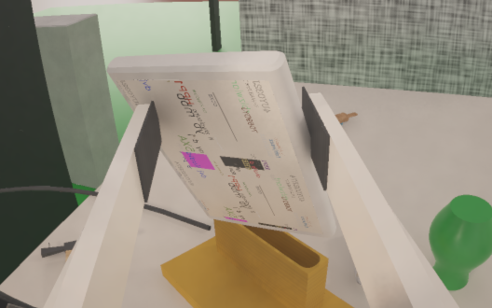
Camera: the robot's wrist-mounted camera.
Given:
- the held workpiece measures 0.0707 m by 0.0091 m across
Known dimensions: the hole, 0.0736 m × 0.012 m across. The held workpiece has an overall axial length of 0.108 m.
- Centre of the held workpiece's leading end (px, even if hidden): [268, 222]
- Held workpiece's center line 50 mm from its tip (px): [237, 164]
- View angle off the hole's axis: 49°
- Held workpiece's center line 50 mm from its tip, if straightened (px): [267, 135]
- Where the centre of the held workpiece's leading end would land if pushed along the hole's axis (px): [268, 239]
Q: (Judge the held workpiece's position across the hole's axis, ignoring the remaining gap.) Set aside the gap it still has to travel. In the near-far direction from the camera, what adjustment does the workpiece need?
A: Move it farther from the camera.
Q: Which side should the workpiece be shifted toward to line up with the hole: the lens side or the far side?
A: the far side
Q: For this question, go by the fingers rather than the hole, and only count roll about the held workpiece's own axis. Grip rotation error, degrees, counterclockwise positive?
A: -25°
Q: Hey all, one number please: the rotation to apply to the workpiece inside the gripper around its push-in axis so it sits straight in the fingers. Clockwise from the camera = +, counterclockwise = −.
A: -25°
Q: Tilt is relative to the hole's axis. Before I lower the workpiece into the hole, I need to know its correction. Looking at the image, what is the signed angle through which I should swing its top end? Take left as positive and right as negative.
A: -15°
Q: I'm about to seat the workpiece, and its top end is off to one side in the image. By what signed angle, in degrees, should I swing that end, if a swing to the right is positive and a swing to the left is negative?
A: 15°
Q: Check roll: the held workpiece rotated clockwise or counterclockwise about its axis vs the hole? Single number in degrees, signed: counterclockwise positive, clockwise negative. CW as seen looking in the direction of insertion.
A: 26
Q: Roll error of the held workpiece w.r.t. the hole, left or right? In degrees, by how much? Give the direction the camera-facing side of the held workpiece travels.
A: Right, 26°
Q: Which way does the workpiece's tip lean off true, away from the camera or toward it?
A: Away
